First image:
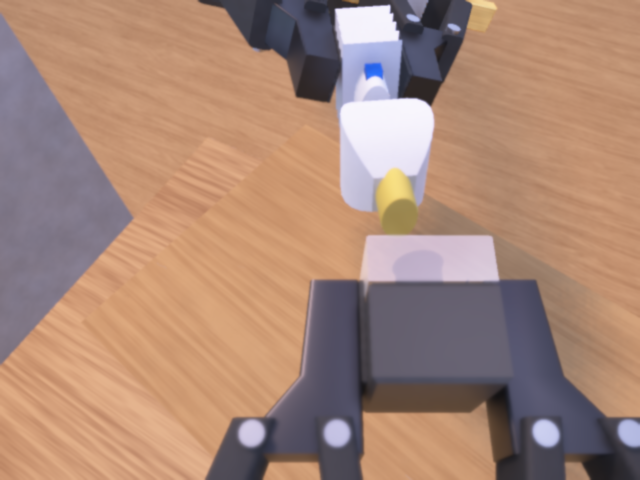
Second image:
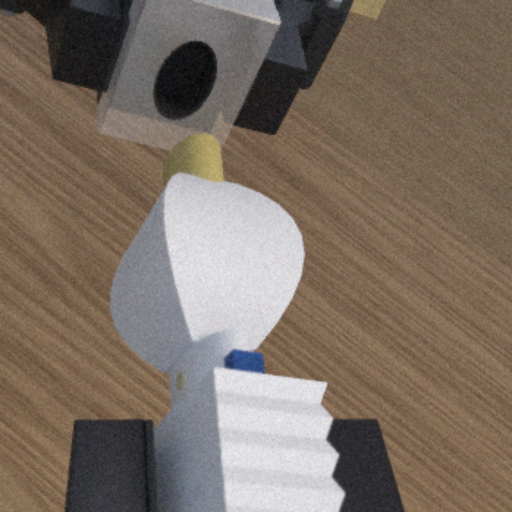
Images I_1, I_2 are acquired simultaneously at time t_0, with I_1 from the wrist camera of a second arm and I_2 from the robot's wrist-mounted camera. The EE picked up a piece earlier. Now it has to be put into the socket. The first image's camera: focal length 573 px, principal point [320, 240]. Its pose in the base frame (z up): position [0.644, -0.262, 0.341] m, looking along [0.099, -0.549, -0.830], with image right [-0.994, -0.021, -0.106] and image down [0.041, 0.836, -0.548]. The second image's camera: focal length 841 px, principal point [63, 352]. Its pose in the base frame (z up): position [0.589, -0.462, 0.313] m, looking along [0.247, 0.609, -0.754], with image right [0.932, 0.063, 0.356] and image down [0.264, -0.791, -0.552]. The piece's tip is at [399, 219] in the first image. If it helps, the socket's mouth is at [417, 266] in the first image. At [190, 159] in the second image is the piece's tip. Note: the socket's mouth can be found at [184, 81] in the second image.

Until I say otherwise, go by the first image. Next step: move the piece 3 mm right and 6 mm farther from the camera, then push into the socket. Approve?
No. That move goes the wrong way. Swing the piece's rear end 7 degrees right and 14 degrees closer to the camera, pivoting on its tip. Move the piece 3 mm right and 6 mm closer to the camera. Then push it straight in.

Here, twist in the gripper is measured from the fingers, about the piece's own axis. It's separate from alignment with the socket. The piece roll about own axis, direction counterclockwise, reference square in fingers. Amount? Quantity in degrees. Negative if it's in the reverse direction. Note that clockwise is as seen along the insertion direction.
-17
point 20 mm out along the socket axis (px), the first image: [411, 188]
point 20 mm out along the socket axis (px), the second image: [195, 141]
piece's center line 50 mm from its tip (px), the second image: [213, 418]
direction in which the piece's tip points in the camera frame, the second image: [0.00, -0.89, 0.46]
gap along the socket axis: 15 mm
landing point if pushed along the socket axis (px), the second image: [183, 113]
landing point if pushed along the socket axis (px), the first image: [404, 277]

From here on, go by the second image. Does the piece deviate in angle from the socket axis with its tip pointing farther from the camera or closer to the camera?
closer

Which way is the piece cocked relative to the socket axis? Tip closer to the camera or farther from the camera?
closer
